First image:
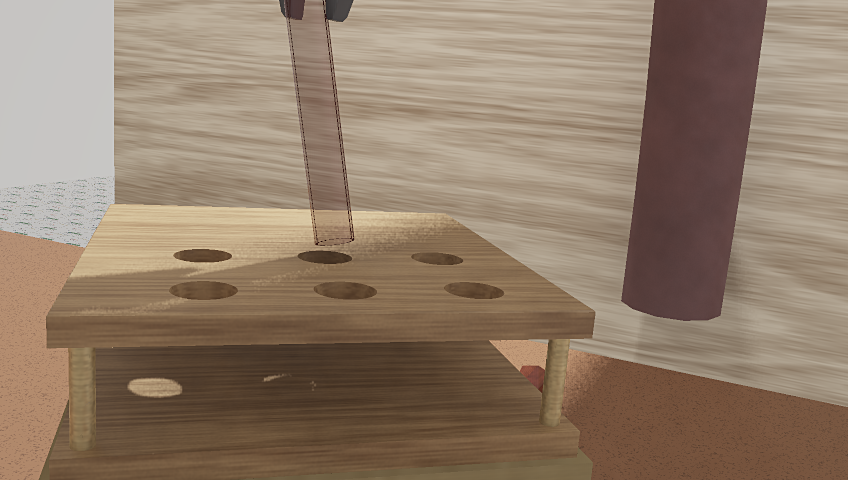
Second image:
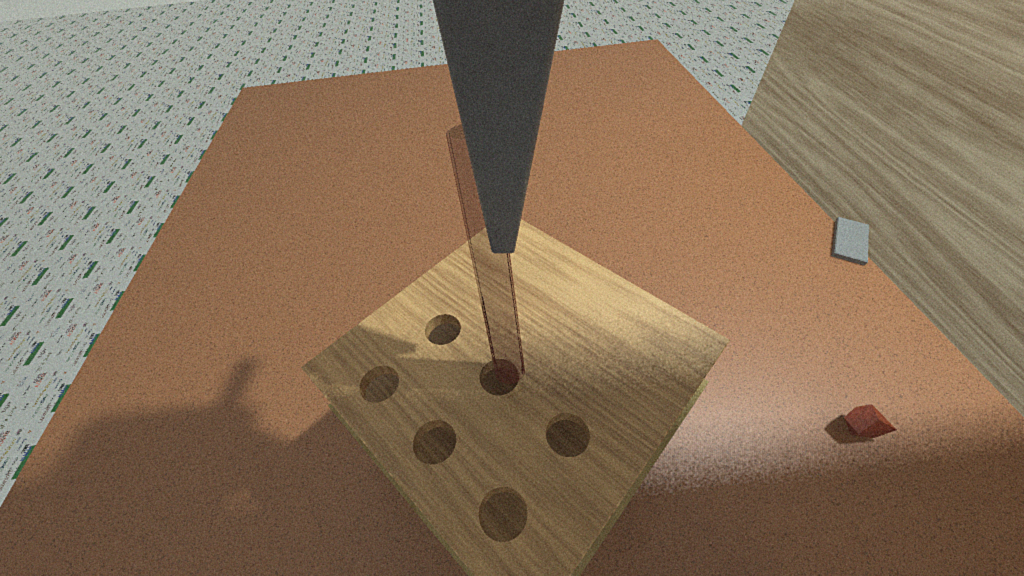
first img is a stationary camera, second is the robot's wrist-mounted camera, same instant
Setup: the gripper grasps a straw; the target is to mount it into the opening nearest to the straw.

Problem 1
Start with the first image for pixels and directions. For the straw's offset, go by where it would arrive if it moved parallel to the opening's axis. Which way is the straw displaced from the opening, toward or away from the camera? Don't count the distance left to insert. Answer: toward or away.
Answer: away
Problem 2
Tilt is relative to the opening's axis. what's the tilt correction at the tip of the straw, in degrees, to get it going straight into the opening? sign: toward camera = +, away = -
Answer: -4°
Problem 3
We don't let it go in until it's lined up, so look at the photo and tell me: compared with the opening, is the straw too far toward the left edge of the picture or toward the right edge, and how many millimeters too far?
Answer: Toward the right edge, 2.4 mm
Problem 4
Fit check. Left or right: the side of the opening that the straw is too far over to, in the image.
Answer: Right
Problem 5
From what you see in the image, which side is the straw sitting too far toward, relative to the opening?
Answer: The right
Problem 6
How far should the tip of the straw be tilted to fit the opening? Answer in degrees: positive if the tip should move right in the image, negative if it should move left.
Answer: -10°
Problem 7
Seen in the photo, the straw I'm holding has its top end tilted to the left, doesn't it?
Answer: Yes
